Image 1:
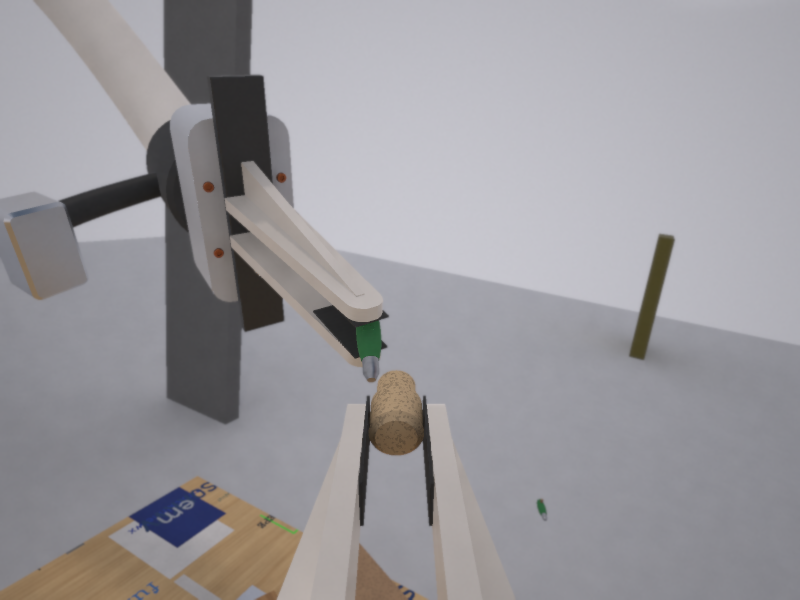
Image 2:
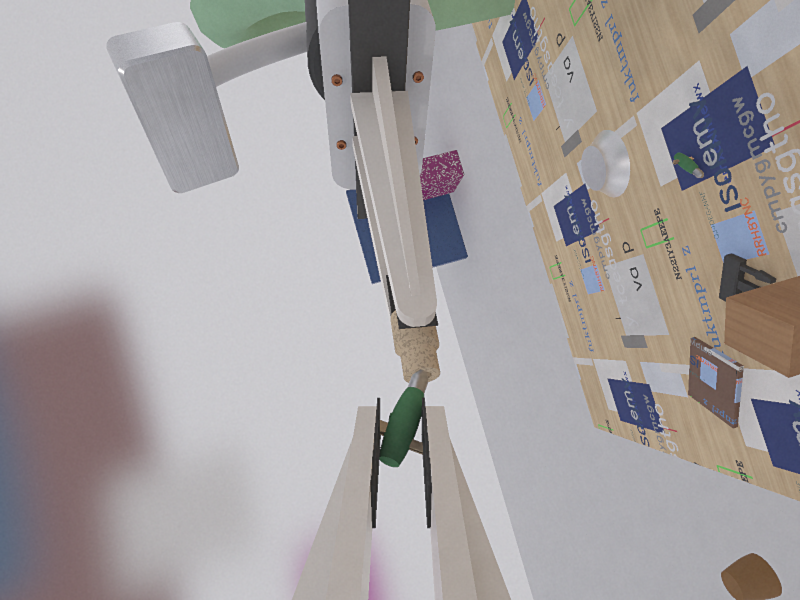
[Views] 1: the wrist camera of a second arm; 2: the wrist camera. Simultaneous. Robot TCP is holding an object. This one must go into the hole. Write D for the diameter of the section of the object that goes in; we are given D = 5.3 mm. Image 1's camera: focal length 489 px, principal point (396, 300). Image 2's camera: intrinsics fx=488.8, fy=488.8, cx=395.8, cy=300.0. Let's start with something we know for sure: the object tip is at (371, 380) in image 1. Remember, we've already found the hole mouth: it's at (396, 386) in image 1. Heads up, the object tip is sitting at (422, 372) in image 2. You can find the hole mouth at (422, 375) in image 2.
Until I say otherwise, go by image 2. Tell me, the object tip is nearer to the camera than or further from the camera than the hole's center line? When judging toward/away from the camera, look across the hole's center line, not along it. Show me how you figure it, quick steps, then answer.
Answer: Image 2: leading end at (422, 372), hole at (422, 375)
Image 1: leading end at (371, 380), hole at (396, 386)
Let g be the gap along the axis, d the offset away from image 2's camera, and s the offset to the right in image 2
s ≈ 0.3 mm
In image 2 it looks -1.0 mm out along the axis: 0.91 g + 0.41 d = -1.0
In image 1 it looks -7.6 mm across the axis (right is positive): 0.99 d - 0.15 s = -7.6
Solving: g = 2.3 mm, d = -7.6 mm
Answer: nearer

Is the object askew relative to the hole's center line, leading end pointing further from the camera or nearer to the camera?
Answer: further
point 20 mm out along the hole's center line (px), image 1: (396, 354)
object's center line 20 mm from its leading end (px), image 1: (368, 328)
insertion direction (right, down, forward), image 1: [0.00, 0.40, -0.92]
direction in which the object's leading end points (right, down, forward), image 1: [0.09, 0.77, -0.64]
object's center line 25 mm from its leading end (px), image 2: (394, 448)
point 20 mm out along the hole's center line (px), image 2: (432, 438)
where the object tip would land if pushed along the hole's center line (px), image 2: (421, 365)
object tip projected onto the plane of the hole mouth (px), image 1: (371, 384)
